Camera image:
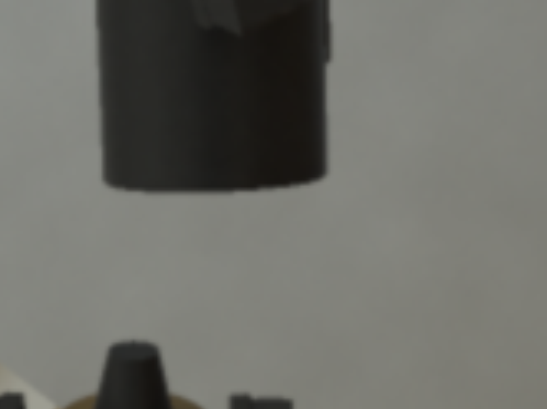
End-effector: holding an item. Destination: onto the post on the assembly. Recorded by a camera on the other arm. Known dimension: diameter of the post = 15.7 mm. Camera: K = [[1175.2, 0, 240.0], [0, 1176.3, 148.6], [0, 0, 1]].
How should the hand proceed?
Tilt the item's back end 3 degrees right and 7 degrees to the near side, pivoting on its leading end. Move the item 7 mm left and 1 mm to the far side. Then push it straight on.
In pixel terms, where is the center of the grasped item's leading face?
[215, 179]
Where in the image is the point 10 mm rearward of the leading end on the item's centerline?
[212, 66]
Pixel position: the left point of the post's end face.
[108, 349]
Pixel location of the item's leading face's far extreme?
[213, 167]
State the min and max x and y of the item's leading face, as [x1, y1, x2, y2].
[103, 167, 327, 193]
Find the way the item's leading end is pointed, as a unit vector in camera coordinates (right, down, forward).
[0.03, 1.00, 0.09]
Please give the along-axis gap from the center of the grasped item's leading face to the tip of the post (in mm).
16 mm
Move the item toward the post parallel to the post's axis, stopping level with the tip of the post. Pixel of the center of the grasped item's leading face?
[211, 353]
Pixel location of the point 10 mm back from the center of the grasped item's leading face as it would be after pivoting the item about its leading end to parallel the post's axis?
[218, 67]
